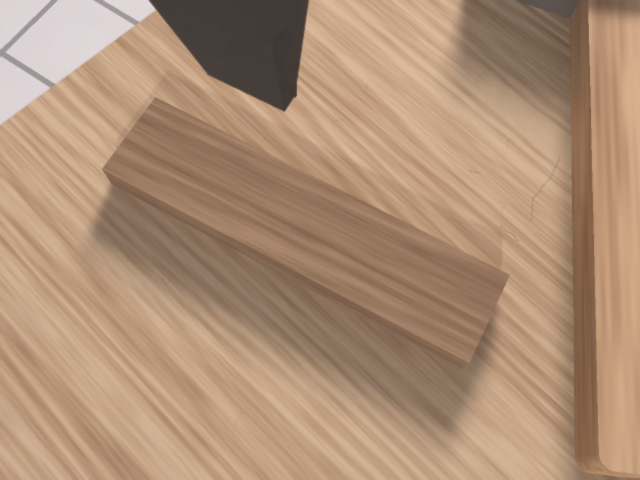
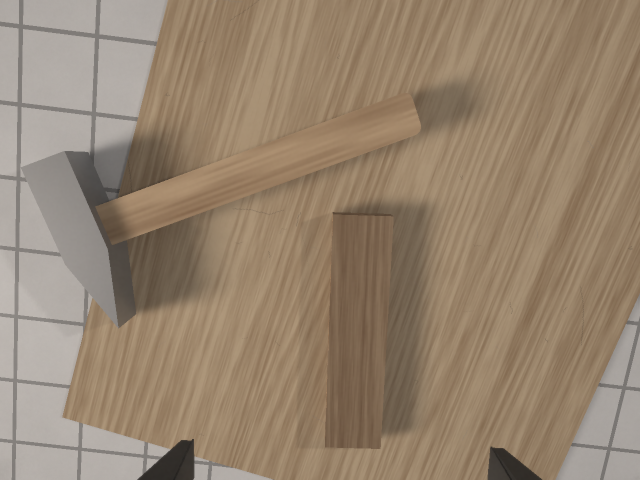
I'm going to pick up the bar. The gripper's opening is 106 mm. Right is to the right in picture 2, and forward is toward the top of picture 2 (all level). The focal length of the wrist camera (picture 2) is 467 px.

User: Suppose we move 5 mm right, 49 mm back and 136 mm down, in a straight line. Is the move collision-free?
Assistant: Yes.

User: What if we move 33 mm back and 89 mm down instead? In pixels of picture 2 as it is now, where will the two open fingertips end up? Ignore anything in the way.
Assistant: (239, 412) and (429, 416)

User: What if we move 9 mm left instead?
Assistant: (169, 457) and (463, 465)

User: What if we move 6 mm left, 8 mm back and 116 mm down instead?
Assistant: (236, 351) and (410, 355)
